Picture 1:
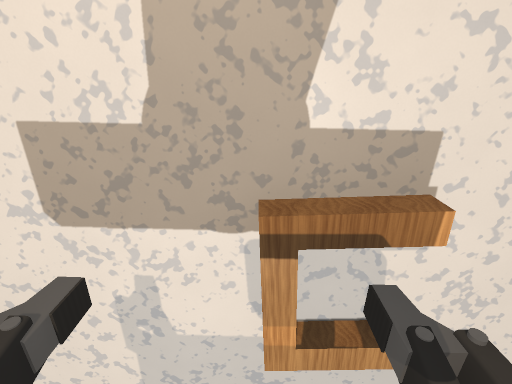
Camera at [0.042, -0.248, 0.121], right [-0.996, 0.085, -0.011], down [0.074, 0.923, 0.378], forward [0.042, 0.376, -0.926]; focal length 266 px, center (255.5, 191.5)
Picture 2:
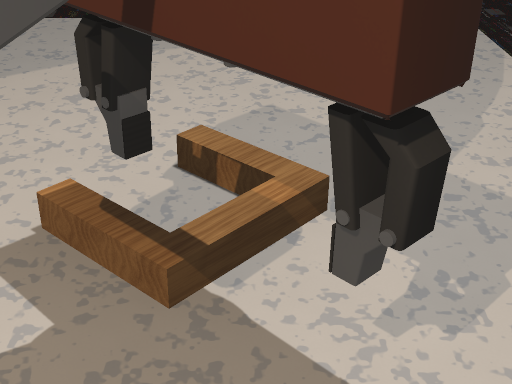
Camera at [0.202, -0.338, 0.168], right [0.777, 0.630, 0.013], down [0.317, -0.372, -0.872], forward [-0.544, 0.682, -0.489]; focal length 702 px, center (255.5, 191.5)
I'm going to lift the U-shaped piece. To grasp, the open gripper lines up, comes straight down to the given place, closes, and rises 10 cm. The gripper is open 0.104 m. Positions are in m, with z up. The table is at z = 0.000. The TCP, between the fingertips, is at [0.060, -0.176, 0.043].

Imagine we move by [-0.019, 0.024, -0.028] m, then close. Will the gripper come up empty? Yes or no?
No

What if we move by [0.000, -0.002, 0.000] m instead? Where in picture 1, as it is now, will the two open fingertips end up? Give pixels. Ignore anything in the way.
[86, 286] and [366, 293]
